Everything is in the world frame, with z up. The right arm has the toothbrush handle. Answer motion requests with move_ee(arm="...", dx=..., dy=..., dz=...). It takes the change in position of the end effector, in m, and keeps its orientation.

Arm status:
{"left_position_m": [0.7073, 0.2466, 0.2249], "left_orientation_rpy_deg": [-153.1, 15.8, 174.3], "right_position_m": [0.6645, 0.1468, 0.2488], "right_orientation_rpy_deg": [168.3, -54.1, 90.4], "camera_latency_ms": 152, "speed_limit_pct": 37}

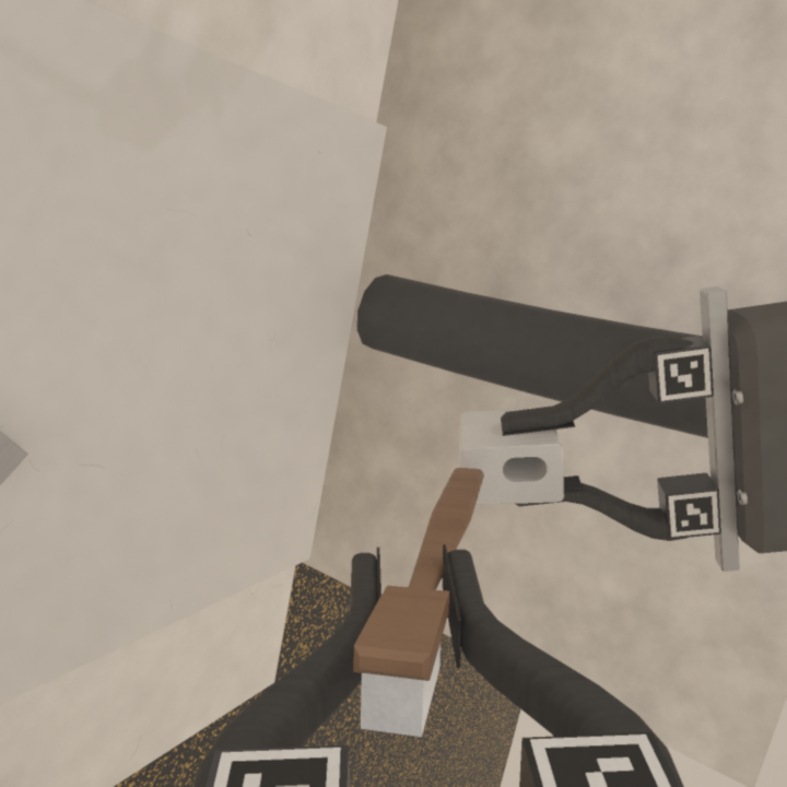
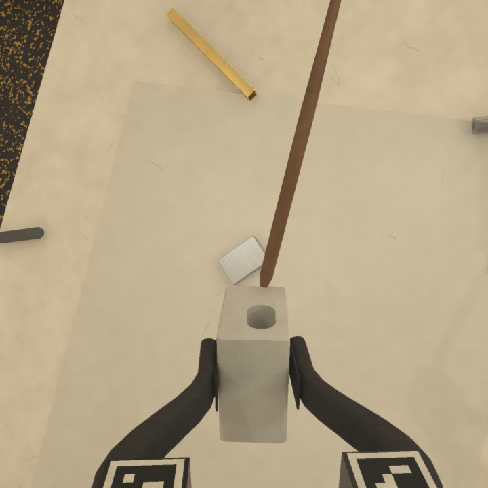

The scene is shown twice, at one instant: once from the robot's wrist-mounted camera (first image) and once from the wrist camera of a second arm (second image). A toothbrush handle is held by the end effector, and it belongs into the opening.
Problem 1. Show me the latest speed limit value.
37%
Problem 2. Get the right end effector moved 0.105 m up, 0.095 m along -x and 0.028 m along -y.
move_ee(arm="right", dx=-0.0950, dy=-0.0280, dz=0.1050)
